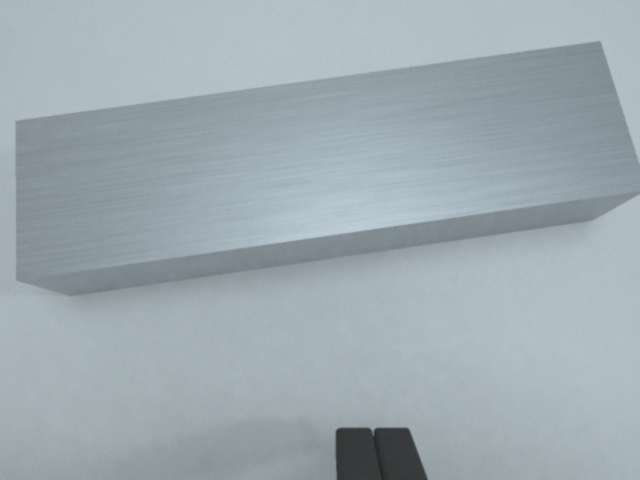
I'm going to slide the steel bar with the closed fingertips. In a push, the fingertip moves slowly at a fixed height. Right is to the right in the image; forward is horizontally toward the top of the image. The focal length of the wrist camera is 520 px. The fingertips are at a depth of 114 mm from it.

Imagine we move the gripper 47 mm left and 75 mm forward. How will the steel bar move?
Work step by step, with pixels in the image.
The push goes from (372, 443) to (179, 127).
In the image, it goes mostly up.
The center of mass is at (324, 174). Projected to the push's height, it's at (323, 168).
The push's line passes left of the center of mass.
Pushing up, left of the center of mass, turns it clockwise.
Answer: It slides, and turns clockwise by about 30° (seen from above).
